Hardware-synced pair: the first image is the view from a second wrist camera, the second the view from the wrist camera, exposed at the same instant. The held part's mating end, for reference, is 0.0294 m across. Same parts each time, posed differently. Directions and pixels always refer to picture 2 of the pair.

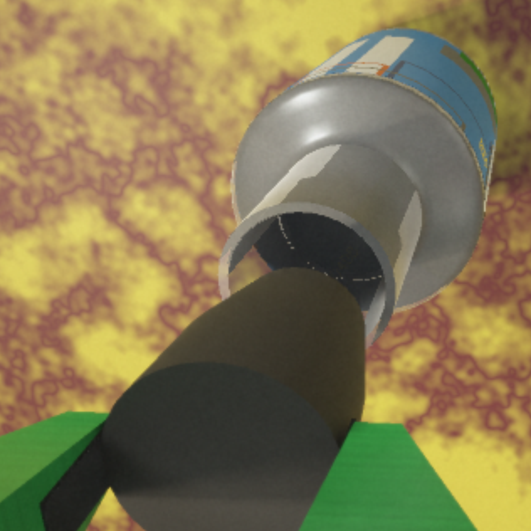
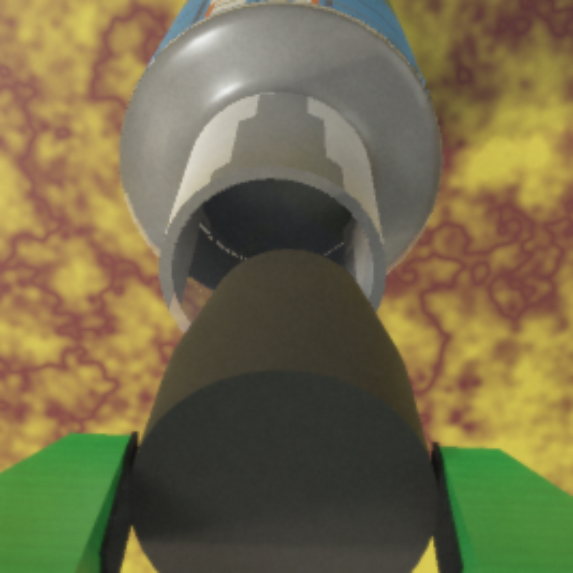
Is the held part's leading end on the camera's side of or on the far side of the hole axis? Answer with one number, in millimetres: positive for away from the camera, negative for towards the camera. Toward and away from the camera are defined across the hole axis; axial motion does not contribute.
0.6
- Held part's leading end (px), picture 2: (288, 324)

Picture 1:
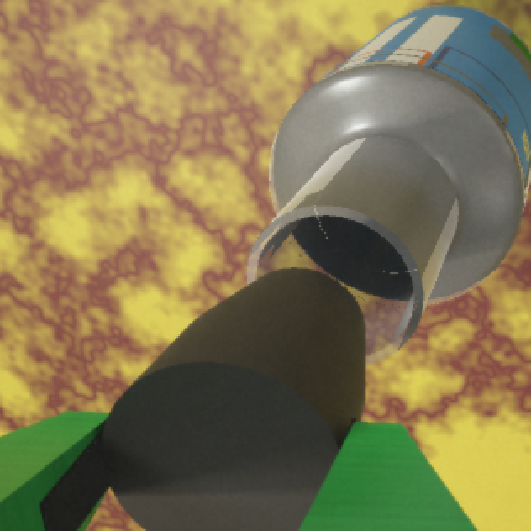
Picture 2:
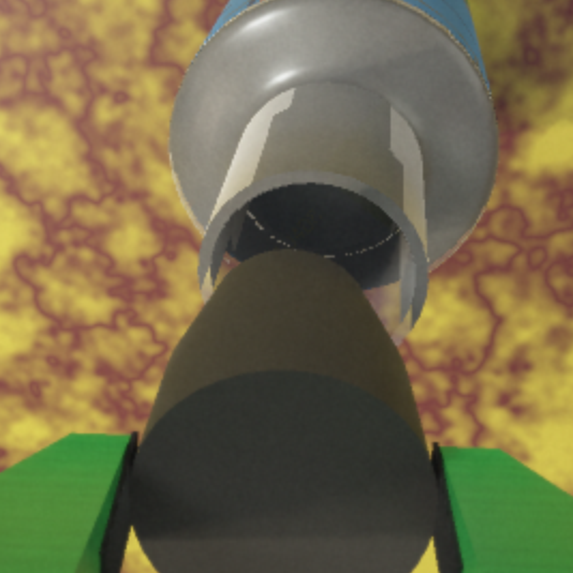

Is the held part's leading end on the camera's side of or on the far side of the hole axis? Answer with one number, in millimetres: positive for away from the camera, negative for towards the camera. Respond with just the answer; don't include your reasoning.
0.9
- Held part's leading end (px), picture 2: (288, 324)
